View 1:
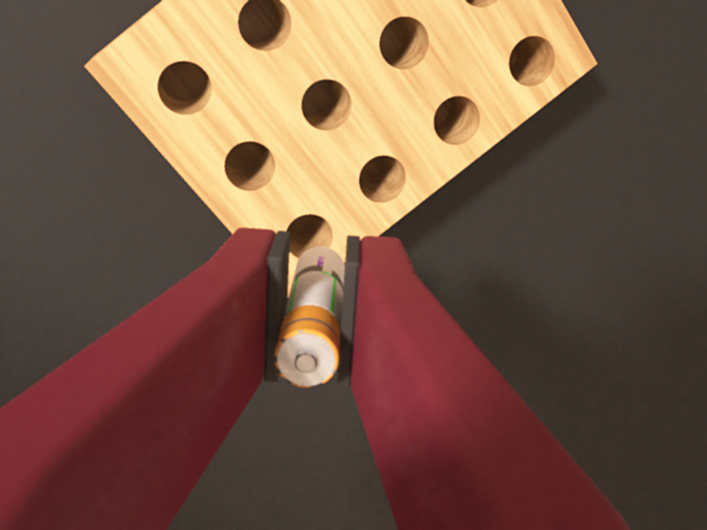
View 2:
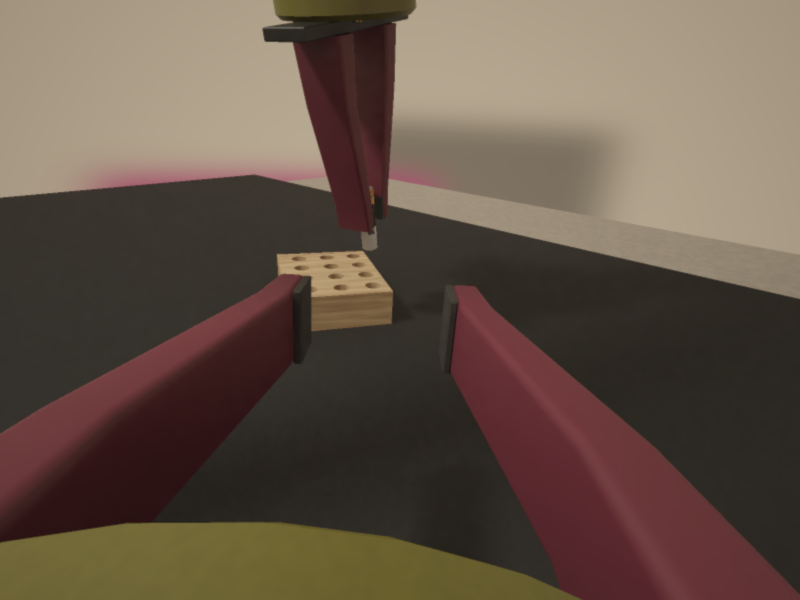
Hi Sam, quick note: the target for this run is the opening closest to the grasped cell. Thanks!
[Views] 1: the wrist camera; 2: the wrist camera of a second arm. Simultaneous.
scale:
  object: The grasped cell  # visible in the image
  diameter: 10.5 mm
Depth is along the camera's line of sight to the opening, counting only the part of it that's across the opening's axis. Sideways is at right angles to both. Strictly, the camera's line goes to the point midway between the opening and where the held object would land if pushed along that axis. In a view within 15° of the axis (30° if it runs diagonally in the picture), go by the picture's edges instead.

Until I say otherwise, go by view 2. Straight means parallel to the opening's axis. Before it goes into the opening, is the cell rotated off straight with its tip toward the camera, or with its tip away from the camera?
It's rotated with its tip away from the camera.
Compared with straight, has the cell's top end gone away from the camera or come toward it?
Toward
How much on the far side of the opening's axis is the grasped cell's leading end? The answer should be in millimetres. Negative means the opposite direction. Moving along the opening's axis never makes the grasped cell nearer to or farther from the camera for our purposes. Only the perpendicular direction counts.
-1.0
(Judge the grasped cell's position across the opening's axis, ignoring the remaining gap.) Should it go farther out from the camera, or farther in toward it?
Farther out from the camera, 1.0 mm.
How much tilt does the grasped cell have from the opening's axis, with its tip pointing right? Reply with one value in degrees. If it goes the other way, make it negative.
5
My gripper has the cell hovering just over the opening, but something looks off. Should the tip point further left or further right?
Further left.
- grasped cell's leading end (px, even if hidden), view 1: (320, 268)
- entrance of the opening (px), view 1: (309, 237)
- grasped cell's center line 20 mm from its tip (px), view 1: (315, 304)
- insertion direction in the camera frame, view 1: [-0.21, -0.33, 0.92]
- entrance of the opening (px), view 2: (373, 285)
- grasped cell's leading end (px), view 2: (369, 247)
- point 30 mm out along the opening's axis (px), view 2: (374, 246)
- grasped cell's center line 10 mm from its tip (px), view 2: (368, 234)
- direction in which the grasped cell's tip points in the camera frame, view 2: [0.04, 0.82, 0.57]
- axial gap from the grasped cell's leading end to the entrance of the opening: 29.5 mm
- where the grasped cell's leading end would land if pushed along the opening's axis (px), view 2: (369, 285)
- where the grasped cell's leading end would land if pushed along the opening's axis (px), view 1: (300, 228)
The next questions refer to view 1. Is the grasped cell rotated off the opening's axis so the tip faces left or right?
right
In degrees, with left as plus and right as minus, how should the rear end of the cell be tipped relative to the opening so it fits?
-11°
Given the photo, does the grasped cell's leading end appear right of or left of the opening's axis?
left
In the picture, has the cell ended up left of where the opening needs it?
Yes
